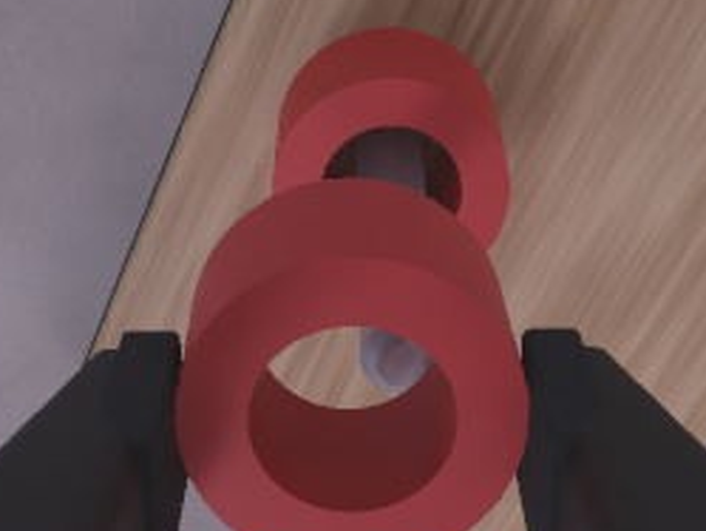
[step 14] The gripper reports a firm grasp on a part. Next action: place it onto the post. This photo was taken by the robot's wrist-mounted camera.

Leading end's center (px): [348, 326]
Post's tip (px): [401, 366]
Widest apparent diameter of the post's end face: 48 px
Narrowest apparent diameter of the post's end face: 41 px
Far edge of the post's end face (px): [401, 387]
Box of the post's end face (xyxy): [377, 345, 425, 387]
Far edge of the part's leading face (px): [354, 462]
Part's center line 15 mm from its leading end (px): [351, 389]
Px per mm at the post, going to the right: 8.7
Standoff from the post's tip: 7.3 mm
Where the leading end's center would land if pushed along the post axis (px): [348, 295]

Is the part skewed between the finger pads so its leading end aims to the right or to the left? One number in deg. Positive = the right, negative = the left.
-1

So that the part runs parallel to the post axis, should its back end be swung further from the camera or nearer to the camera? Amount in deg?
4° further

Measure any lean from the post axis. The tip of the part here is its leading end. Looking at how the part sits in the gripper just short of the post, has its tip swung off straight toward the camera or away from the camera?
Its tip has swung 4° away from the camera.

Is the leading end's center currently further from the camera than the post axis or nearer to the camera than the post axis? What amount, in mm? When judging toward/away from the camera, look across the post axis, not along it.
9.5 mm nearer

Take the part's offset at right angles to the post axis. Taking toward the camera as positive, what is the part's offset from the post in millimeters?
9.5 mm

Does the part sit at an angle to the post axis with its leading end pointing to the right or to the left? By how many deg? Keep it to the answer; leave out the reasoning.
1° left
